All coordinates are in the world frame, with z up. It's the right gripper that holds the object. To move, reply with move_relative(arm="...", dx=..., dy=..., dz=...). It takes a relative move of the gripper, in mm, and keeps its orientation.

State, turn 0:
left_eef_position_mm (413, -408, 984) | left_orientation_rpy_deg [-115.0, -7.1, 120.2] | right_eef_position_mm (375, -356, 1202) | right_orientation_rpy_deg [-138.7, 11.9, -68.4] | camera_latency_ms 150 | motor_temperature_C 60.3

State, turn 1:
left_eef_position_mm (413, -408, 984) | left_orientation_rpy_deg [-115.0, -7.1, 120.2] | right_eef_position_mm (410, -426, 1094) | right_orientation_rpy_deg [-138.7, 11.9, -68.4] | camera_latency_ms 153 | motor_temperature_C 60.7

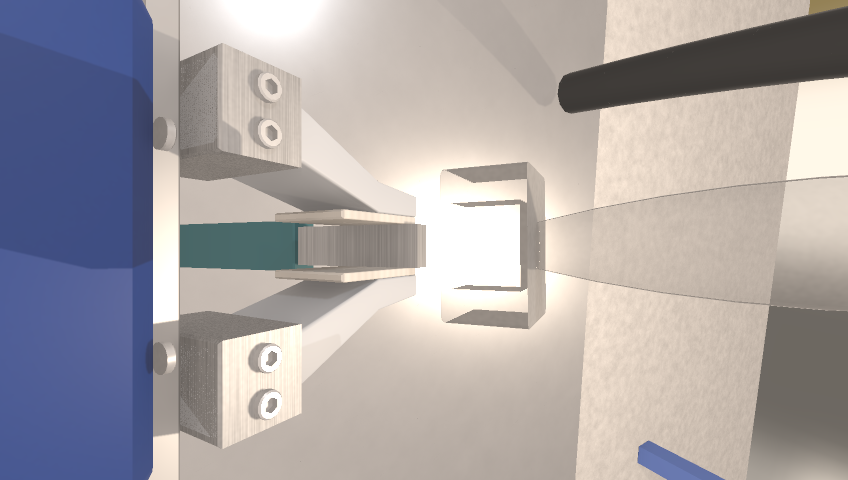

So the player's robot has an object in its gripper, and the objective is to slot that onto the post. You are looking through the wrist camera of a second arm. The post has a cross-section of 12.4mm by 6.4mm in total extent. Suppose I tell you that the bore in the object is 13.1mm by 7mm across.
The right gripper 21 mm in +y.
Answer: move_relative(arm="right", dx=0, dy=21, dz=0)
